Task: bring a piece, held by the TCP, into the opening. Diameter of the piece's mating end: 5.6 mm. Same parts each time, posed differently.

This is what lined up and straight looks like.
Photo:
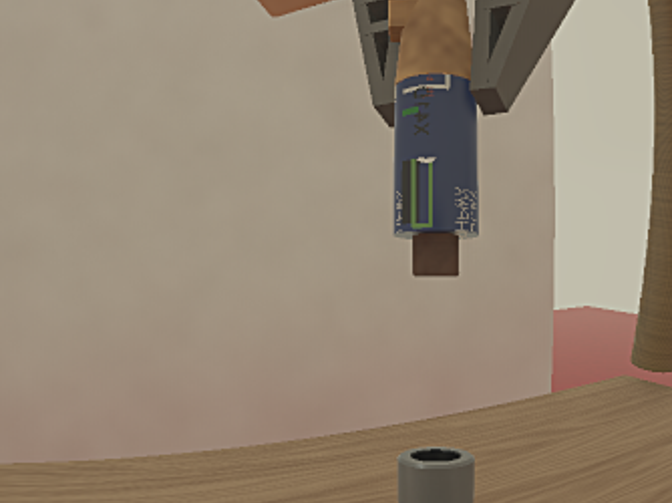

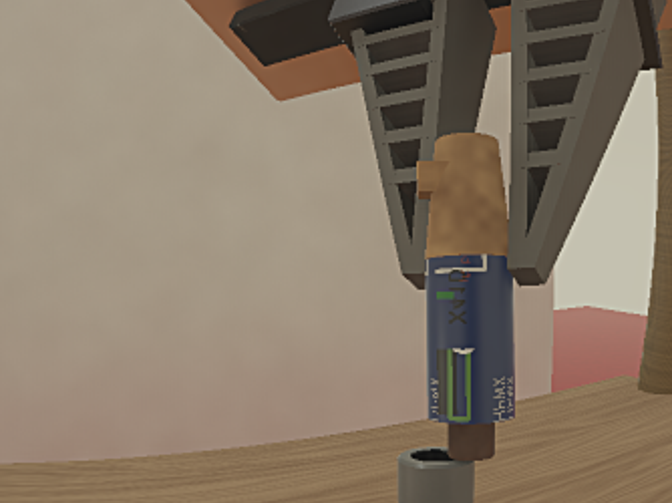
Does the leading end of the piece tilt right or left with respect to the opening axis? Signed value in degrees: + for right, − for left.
1
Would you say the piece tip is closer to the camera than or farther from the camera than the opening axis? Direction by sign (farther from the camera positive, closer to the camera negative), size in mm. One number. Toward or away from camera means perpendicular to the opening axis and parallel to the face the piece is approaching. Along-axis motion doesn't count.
-1.2
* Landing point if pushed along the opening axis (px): x=471, y=457
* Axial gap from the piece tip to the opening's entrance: 0.2 mm

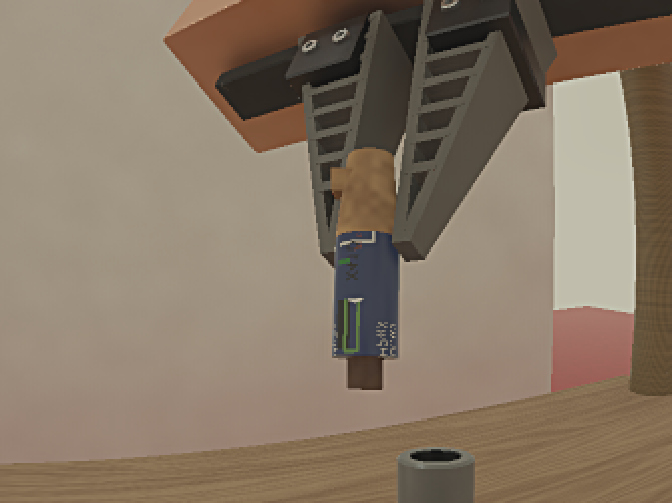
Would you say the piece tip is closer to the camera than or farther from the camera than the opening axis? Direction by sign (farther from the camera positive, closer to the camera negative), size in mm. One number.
19.1
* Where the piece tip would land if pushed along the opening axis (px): x=365, y=423
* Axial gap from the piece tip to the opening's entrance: 5.4 mm

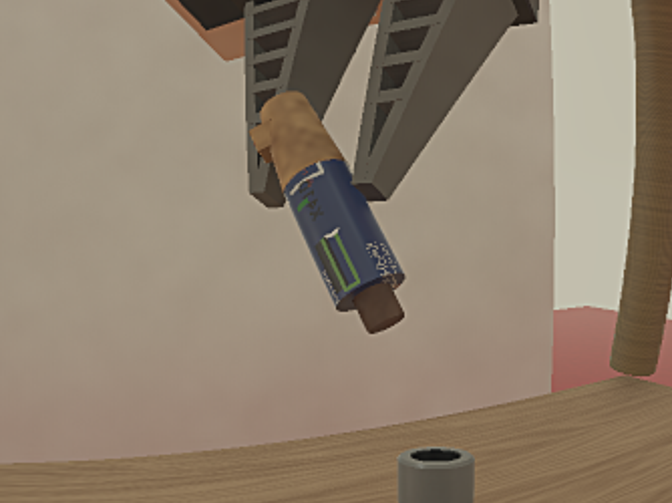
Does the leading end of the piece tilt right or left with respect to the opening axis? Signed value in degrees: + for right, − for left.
27
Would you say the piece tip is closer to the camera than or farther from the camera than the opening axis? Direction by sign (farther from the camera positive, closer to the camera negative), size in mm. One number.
7.7
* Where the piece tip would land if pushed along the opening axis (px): x=387, y=440
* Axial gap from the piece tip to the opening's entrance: 15.9 mm

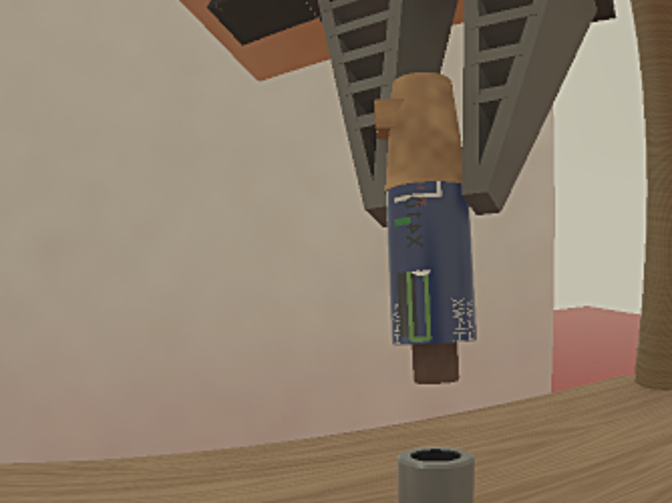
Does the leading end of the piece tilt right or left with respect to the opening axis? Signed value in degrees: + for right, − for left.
3
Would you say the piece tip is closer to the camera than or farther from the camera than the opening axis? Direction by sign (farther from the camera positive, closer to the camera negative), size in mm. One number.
1.2
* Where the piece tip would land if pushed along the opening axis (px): x=436, y=452
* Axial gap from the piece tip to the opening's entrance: 9.1 mm

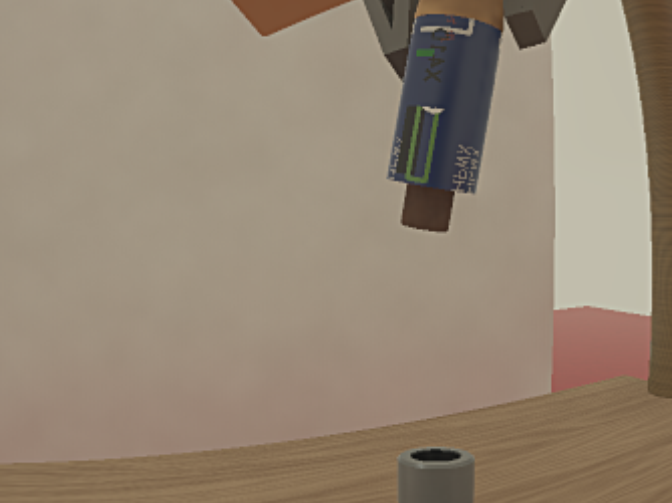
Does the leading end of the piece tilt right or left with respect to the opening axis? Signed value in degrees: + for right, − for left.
-10
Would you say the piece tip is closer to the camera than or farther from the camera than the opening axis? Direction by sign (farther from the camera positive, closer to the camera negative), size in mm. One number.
-3.3
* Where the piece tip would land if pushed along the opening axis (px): x=424, y=462
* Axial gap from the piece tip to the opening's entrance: 27.4 mm
